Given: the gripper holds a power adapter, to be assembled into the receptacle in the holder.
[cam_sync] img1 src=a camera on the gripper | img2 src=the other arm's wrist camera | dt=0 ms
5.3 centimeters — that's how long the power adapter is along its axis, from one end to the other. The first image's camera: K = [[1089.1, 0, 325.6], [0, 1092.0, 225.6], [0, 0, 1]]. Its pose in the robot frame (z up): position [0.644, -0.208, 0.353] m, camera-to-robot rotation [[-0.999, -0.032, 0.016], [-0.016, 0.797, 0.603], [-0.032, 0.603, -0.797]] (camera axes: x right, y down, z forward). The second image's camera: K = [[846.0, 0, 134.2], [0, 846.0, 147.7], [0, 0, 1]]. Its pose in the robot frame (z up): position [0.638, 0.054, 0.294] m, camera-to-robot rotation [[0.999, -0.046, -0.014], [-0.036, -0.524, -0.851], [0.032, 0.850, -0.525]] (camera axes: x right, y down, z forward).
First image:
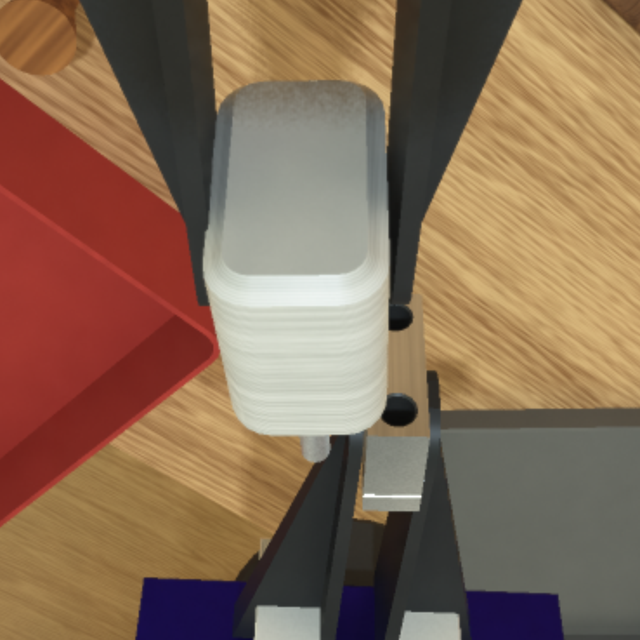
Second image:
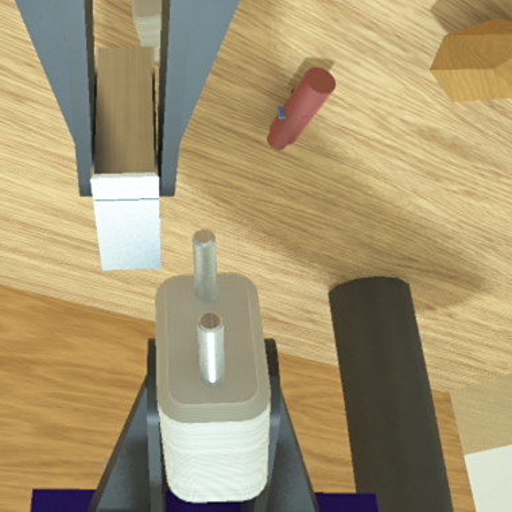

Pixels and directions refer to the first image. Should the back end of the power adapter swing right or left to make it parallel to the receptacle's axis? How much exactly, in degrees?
2° right
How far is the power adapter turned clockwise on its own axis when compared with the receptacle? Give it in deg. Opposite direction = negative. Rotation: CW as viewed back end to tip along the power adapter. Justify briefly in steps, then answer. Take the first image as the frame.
Across its tip, its midline runs from (303, 393) to (330, 393)
Matched to the receptacle, that would run from (303, 393) to (330, 393)
So it's rolled about 0°
Answer: 0
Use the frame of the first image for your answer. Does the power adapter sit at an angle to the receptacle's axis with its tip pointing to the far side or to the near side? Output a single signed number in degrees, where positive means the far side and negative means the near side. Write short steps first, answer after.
If it were straight, the power adapter would be seen about 34° from end-on
It's seen about 28° from end-on
Its back end leans 34 - 28 = 6° to the near side, so its tip points to the far side
Answer: 6
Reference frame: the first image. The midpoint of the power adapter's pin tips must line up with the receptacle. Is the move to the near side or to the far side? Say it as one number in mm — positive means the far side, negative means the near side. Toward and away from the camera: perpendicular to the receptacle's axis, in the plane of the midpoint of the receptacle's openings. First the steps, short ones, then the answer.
The first image: tip at (316, 393), receptacle at (396, 361)
The second image: tip at (206, 276), receptacle at (131, 201)
Let g be the gap along the axis, d the offset away from the first image's camera, and s the offset to the right in the first image
s ≈ -12.4 mm
In the first image it looks -6.2 mm out along the axis: 0.59 g + 0.81 d + 0.05 s = -6.2
In the second image it looks 14.2 mm out along the axis: 0.62 g - 0.79 d = 14.2
Solving: g = 7.3 mm, d = -12.2 mm
Answer: 12.2
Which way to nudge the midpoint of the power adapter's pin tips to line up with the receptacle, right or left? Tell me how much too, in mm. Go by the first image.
12.4 mm right
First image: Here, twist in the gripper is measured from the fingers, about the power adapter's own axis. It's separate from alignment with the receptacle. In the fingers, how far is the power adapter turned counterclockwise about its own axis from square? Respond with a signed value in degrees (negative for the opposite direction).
-2
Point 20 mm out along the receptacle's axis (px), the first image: (403, 284)
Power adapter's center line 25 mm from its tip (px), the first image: (309, 305)
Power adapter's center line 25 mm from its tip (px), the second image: (210, 356)
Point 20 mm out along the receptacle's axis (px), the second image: (135, 264)
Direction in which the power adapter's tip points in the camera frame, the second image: [-0.09, -0.73, -0.67]
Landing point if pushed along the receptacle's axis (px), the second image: (207, 252)
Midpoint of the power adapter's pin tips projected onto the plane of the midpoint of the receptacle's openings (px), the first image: (316, 419)
